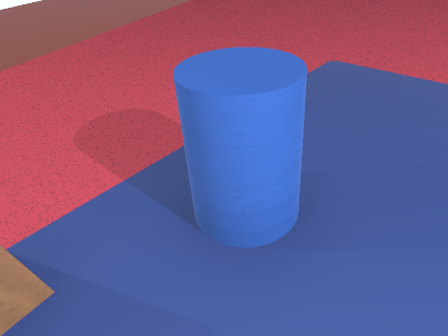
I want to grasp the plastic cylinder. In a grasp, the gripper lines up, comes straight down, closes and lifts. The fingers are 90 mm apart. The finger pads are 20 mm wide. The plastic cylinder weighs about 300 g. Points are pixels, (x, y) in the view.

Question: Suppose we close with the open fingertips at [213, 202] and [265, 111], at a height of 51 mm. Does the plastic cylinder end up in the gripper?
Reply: Yes
